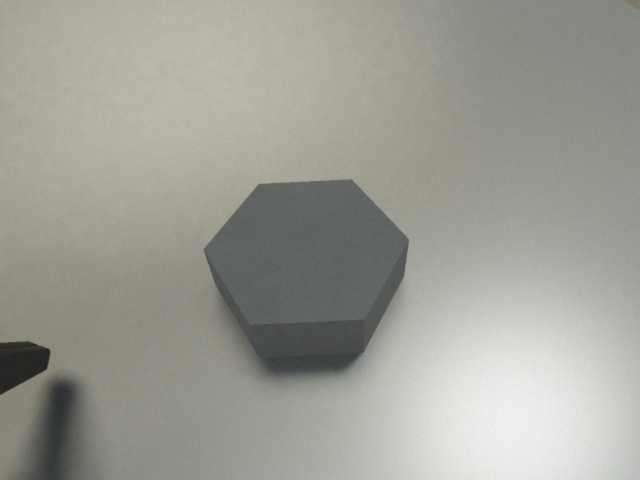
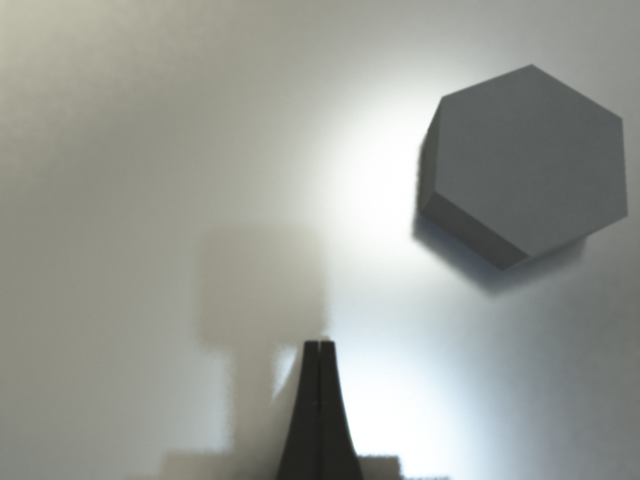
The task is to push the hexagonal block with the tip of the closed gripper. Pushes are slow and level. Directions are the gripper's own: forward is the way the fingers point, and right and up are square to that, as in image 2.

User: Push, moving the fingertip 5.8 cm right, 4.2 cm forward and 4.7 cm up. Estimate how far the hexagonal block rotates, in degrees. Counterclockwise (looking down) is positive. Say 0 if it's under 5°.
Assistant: -20

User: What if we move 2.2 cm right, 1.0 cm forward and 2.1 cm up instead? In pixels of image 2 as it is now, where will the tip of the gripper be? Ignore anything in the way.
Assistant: (398, 263)
